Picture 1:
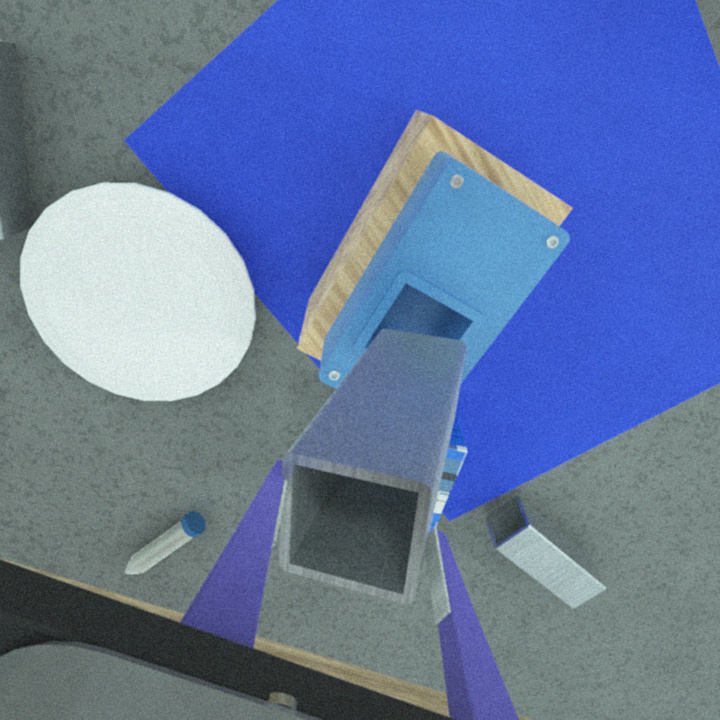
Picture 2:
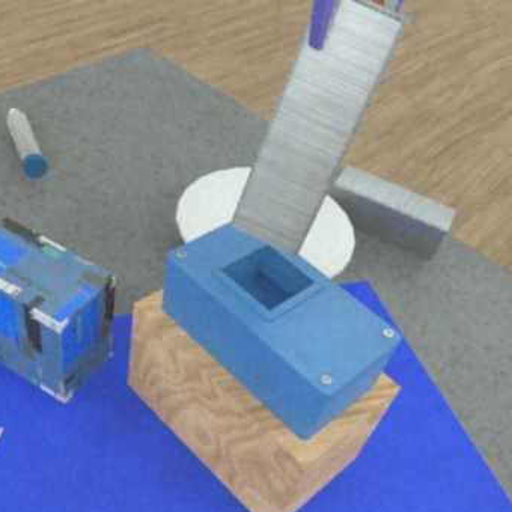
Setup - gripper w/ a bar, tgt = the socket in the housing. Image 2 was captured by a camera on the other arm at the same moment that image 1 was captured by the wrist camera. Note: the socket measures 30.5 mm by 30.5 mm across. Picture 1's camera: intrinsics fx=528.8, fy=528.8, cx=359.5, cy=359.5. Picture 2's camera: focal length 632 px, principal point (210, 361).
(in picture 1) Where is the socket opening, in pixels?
(418, 334)
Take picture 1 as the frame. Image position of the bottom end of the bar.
(417, 374)
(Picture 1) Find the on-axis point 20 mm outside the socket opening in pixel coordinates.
(423, 357)
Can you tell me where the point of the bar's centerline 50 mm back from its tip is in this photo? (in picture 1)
(387, 443)
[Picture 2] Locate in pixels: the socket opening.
(268, 275)
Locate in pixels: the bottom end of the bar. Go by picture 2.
(270, 227)
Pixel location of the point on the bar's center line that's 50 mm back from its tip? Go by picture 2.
(321, 110)
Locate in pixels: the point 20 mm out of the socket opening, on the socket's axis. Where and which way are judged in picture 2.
(278, 241)
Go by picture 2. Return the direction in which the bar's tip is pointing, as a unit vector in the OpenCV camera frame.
[-0.32, 0.74, 0.59]
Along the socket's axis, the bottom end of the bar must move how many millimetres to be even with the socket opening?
23.7 mm
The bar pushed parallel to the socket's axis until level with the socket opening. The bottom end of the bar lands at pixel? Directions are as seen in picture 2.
(259, 269)
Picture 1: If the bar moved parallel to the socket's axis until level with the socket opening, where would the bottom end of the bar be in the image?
(411, 345)
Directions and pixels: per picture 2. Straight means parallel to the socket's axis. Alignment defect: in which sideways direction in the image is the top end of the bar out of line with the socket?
Right
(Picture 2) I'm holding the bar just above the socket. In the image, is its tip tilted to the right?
No
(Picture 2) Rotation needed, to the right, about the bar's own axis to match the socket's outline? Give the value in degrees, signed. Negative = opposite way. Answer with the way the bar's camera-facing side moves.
-26
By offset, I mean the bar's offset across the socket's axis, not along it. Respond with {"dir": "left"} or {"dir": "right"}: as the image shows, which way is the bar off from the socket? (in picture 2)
{"dir": "left"}
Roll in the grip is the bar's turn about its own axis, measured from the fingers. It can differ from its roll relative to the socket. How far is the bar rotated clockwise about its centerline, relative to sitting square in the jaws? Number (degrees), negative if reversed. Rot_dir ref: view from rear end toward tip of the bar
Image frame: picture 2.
-26
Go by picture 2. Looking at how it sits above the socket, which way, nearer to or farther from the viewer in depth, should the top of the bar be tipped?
Toward the viewer
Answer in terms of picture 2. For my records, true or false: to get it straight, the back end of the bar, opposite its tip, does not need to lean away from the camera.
True
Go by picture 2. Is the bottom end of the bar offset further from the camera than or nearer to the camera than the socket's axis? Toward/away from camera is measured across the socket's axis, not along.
further
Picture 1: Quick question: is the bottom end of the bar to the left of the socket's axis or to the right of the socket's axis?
left
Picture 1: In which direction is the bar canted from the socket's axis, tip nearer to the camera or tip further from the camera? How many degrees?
further, 10 deg
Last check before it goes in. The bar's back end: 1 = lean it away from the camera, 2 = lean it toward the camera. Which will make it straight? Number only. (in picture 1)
1
